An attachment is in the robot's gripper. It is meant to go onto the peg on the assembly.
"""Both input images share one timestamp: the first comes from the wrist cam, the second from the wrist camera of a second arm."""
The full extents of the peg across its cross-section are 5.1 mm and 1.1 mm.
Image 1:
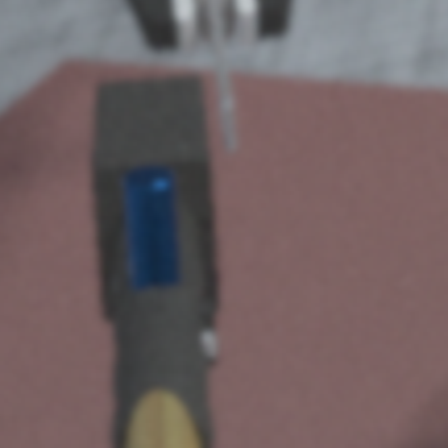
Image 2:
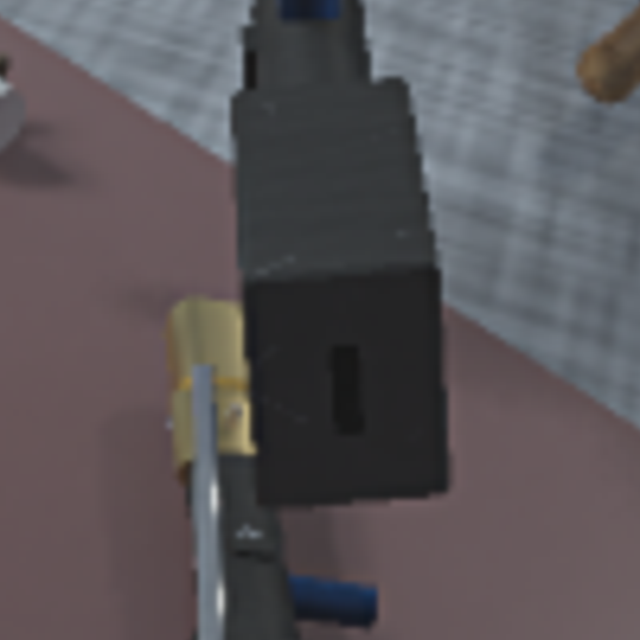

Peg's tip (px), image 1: [229, 129]
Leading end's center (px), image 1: [153, 146]
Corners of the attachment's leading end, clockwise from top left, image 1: [94, 80], [203, 71], [211, 211], [104, 220]
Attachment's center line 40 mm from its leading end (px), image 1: [160, 373]
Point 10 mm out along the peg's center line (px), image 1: [235, 175]
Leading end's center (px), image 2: [347, 390]
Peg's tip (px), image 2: [205, 404]
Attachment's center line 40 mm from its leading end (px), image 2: [308, 21]
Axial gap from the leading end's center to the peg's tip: 1.0 mm
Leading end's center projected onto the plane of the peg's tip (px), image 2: [348, 402]
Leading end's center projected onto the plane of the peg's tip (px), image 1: [153, 141]
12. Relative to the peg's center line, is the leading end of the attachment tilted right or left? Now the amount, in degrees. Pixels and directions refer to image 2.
0°
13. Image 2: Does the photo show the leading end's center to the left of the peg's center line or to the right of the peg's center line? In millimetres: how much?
Right, 7.3 mm
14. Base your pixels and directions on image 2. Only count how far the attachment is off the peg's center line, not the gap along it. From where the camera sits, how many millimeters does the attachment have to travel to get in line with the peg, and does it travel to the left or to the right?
7.3 mm, to the left
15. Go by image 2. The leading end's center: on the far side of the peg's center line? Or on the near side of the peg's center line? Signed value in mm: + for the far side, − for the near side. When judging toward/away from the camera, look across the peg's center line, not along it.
0.5
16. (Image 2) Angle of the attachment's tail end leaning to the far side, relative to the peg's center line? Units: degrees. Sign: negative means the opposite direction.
0
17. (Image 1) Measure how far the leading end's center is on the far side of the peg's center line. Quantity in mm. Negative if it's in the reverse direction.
0.5
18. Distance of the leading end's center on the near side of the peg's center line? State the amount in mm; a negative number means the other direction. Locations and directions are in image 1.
-0.5
